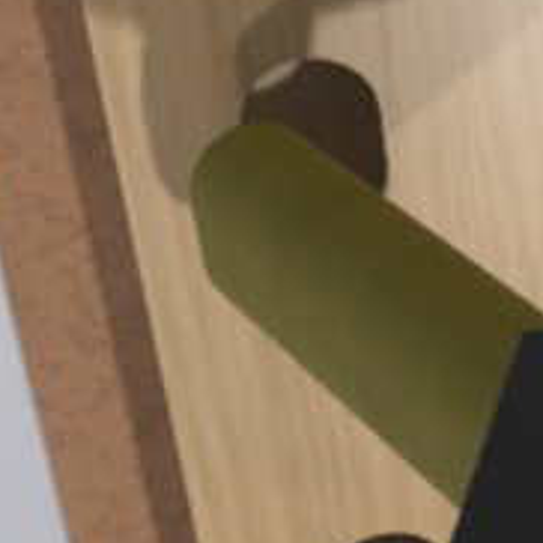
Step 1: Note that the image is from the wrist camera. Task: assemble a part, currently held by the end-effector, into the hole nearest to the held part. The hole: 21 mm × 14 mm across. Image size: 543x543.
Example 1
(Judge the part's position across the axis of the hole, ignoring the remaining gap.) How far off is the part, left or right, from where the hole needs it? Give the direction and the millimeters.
6.6 mm left

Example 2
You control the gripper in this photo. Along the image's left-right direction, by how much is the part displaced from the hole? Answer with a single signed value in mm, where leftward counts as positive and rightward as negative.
+6.6 mm

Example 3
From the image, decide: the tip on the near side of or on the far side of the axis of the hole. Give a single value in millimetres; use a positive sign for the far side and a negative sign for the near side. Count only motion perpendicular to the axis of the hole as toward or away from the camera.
0.7

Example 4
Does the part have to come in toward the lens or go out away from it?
in

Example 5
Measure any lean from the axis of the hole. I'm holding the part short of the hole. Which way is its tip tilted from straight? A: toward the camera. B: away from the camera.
B

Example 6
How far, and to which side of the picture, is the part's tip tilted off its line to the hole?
22° to the left

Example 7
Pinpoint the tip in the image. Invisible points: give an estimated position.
(255, 210)

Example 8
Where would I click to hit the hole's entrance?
(316, 150)

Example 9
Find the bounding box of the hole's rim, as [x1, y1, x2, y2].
[240, 58, 389, 237]

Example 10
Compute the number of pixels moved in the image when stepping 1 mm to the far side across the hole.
8.6

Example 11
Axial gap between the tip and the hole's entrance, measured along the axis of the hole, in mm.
10.0 mm

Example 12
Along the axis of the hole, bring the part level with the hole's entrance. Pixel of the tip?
(250, 164)

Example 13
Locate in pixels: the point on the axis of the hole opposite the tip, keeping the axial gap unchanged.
(323, 194)

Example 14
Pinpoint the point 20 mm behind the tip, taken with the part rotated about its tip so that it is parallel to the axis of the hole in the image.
(265, 314)
